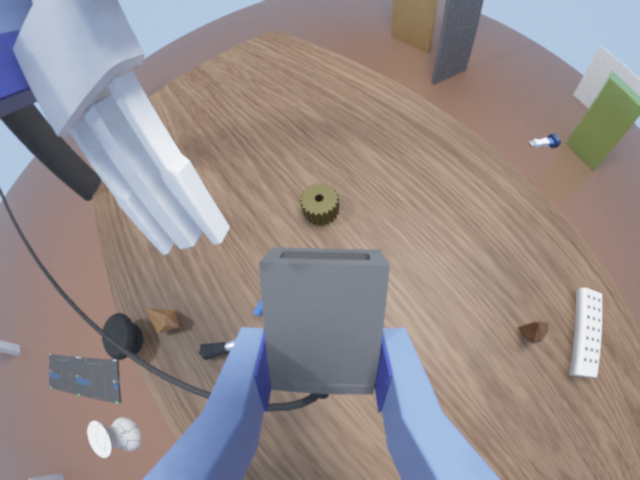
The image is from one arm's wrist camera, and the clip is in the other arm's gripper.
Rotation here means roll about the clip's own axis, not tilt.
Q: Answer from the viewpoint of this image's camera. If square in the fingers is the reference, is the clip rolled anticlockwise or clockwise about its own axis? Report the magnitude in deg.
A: 10° clockwise
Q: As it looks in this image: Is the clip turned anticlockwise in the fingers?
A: No
